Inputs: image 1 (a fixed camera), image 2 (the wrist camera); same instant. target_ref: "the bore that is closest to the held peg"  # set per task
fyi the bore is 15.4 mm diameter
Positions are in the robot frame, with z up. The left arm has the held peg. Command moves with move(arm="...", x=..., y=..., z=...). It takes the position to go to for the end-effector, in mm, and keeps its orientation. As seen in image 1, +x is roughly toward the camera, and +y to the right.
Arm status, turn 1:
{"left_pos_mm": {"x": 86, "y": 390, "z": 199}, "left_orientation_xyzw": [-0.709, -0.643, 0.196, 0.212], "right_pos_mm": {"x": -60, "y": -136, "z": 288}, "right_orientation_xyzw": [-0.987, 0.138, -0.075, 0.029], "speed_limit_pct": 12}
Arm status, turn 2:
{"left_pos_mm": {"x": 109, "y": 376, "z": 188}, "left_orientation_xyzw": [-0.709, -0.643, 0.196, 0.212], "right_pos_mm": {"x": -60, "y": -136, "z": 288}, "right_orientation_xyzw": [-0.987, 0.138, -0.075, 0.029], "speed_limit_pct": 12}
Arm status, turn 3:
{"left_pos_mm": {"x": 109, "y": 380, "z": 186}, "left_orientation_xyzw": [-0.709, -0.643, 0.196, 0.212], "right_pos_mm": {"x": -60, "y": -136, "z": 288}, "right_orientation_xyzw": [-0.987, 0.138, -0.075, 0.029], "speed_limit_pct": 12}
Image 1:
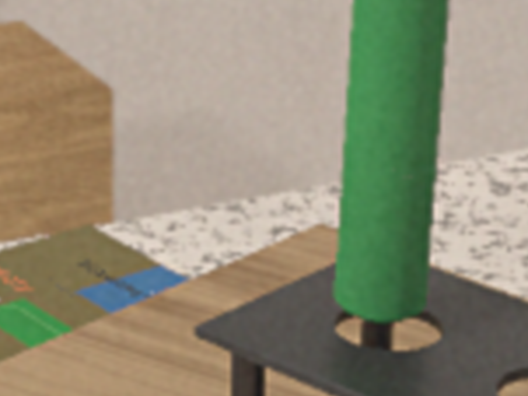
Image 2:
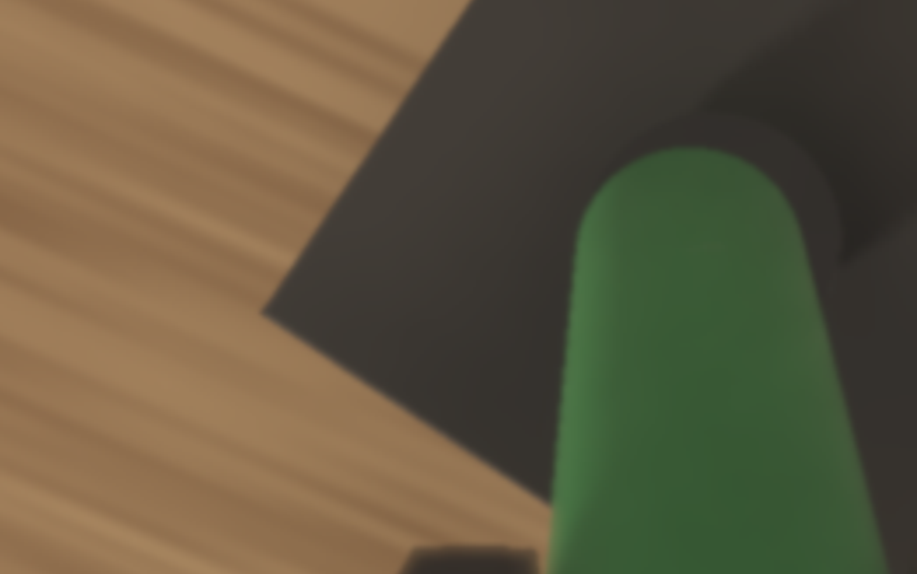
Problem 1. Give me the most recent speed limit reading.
12%
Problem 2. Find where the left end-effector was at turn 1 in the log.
{"x": 86, "y": 390, "z": 199}
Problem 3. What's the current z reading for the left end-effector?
186
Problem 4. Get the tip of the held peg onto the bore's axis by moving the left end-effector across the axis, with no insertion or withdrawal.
move(arm="left", x=109, y=381, z=186)
